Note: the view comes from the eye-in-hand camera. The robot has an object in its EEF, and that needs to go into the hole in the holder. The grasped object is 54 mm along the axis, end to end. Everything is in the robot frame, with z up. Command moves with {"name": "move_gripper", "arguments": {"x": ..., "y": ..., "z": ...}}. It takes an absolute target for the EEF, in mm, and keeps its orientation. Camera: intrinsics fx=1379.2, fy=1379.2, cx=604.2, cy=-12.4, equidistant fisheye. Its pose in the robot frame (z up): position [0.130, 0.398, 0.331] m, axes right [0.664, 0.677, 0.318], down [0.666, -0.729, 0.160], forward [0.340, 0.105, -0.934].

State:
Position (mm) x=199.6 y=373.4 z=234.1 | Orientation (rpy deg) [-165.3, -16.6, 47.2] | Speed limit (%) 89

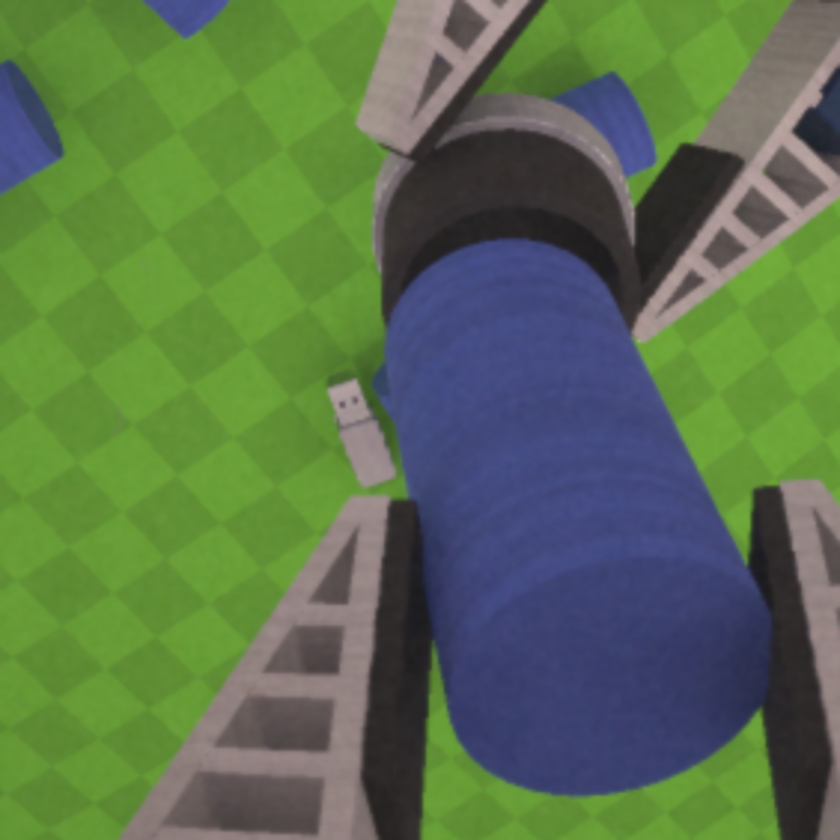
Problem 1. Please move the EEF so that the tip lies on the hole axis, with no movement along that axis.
{"name": "move_gripper", "arguments": {"x": 205.2, "y": 370.9, "z": 233.4}}

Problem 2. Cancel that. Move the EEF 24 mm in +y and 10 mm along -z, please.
{"name": "move_gripper", "arguments": {"x": 199.6, "y": 397.4, "z": 224.1}}
